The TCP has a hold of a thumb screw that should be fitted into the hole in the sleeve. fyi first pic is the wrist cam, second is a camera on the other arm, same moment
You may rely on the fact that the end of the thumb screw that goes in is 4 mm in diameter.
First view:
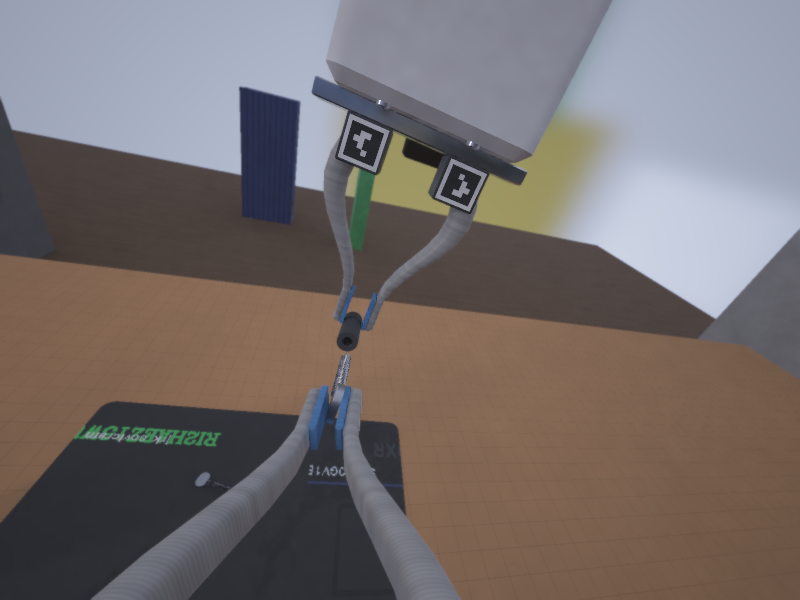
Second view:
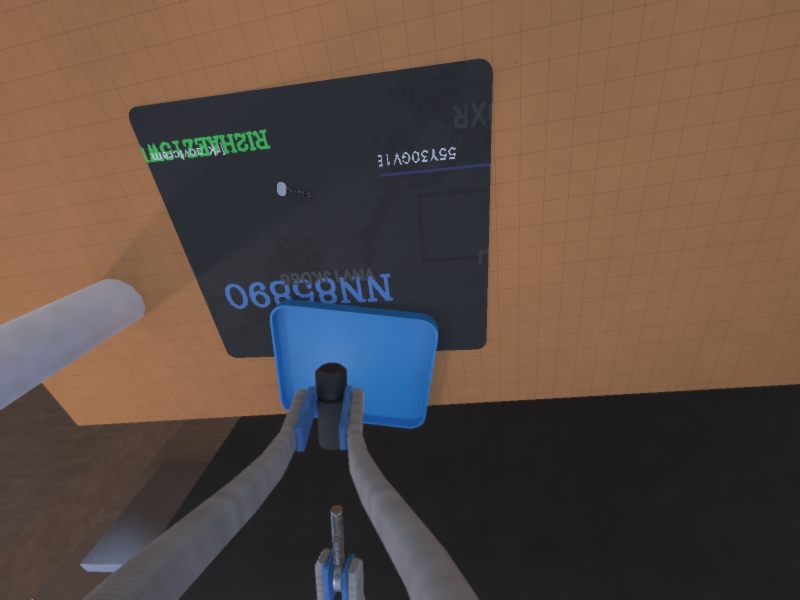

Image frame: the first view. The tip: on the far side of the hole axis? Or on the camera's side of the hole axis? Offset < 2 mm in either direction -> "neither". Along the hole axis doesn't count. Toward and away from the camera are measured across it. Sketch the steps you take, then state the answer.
The first view: tip at (346, 358), hole at (347, 341)
The second view: tip at (336, 509), hole at (334, 439)
Let g be the gap along the axis, d the offset away from the first view's camera, and s the offset to the right in the first view
s ≈ 1.2 mm
In the first view it looks 6.0 mm out along the axis: 0.47 g + 0.88 d - 0.01 s = 6.0
In the second view it looks 21.5 mm out along the axis: 0.78 g - 0.6 d + 0.16 s = 21.5
Solving: g = 23.1 mm, d = -5.5 mm
Answer: camera's side
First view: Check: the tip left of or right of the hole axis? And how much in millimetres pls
right, 1.2 mm
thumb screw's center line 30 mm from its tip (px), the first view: (332, 411)
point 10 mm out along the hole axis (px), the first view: (344, 352)
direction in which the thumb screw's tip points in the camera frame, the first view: [-0.03, -0.34, 0.94]
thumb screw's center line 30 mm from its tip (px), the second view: (339, 575)
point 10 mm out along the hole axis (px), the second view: (335, 464)
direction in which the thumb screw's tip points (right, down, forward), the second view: [0.02, -0.96, -0.26]
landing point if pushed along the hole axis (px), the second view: (333, 451)
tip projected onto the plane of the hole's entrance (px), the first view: (352, 331)
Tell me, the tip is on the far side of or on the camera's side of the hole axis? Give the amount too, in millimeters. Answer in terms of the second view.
camera's side, 5.6 mm
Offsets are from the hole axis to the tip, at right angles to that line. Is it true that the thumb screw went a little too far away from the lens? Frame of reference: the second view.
No
